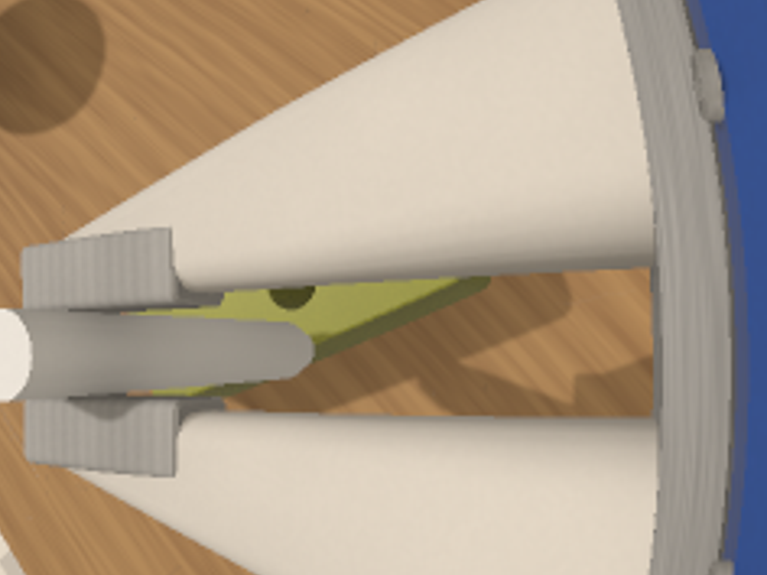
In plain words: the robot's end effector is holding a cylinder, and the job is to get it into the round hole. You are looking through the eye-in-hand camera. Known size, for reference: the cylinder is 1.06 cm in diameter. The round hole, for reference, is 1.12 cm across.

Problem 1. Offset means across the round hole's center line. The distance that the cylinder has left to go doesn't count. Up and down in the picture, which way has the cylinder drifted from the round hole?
Down
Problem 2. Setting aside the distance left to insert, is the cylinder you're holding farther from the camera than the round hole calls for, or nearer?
Nearer
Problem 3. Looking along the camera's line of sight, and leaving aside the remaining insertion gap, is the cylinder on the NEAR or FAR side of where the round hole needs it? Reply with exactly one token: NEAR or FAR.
NEAR
